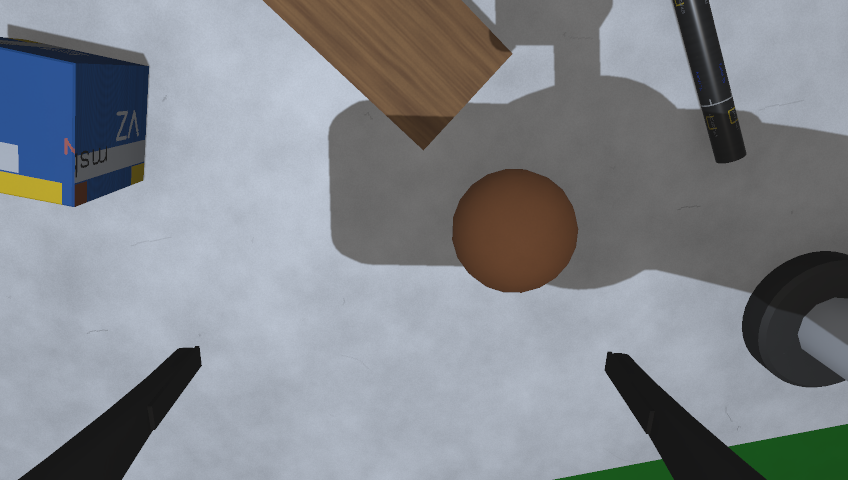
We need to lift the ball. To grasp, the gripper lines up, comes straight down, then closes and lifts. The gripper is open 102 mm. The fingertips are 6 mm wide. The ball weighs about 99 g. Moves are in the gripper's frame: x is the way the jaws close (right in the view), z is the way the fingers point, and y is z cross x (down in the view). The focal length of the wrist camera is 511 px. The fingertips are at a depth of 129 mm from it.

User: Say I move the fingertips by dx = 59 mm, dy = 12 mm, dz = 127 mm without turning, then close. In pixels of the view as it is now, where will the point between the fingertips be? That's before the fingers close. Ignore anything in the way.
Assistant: (526, 248)

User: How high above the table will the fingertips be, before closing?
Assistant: 63 mm

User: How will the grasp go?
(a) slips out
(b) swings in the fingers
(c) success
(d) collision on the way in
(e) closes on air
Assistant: a

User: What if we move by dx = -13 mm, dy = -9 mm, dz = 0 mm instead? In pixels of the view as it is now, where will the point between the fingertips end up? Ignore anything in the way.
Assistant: (352, 326)

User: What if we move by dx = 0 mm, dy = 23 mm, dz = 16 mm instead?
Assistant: (404, 398)
